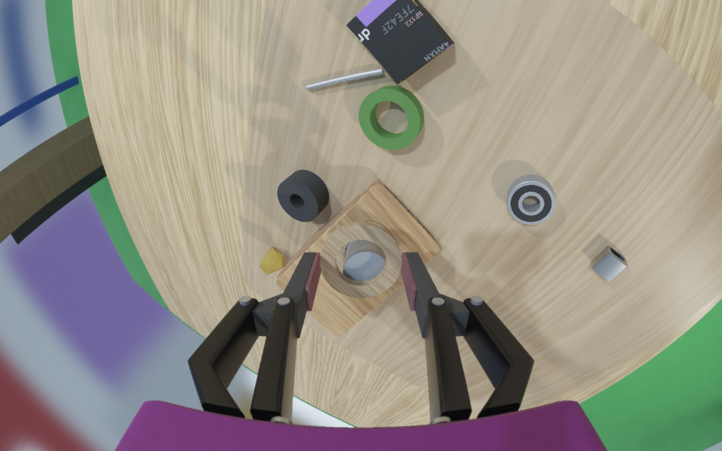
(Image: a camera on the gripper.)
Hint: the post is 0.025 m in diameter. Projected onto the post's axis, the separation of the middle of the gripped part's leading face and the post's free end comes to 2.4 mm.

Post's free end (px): [366, 273]
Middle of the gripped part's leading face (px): [361, 259]
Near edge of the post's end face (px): [365, 251]
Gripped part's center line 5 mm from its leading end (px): [361, 263]
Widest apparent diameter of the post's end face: 46 px
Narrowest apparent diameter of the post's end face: 43 px
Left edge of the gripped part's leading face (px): [321, 259]
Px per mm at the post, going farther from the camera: 1.7
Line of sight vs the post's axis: 22°
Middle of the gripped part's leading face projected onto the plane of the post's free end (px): [361, 257]
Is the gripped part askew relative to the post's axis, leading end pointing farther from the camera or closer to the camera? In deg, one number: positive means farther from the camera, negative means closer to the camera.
-6
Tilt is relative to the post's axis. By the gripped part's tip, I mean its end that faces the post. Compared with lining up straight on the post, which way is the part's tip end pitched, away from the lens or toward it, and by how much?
Toward the lens, 6°
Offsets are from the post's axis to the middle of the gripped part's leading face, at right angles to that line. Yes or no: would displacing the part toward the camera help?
No
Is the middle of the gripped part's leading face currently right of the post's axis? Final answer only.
No
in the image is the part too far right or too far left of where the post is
too far left
